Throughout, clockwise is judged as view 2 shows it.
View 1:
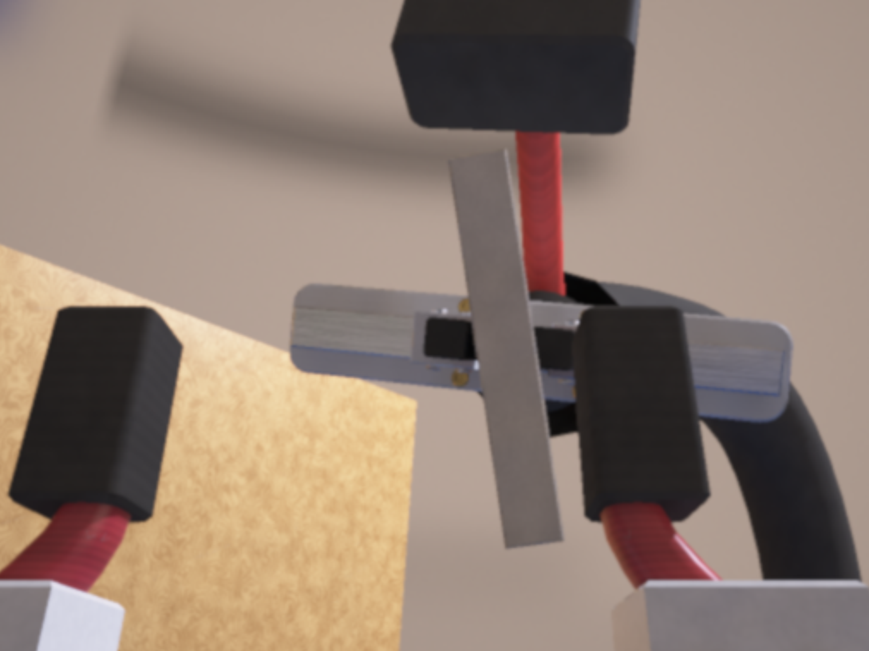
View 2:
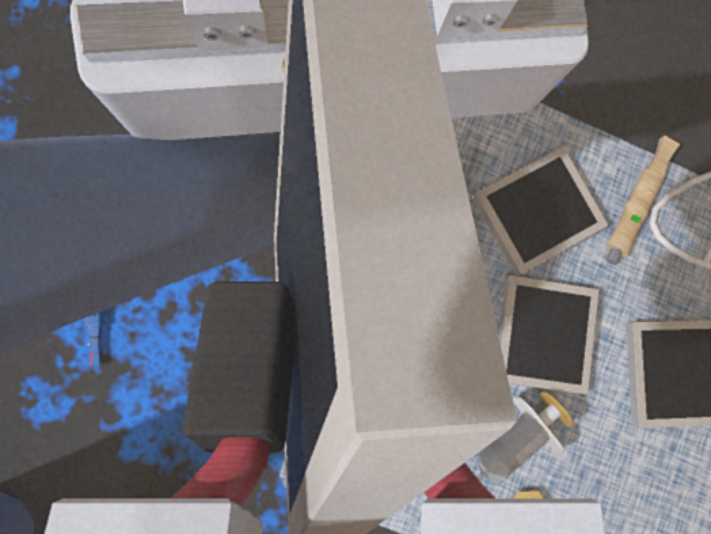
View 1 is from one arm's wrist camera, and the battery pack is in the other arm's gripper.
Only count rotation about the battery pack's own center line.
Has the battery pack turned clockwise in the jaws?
Yes
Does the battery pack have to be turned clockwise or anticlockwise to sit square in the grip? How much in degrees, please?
Anticlockwise, 14°
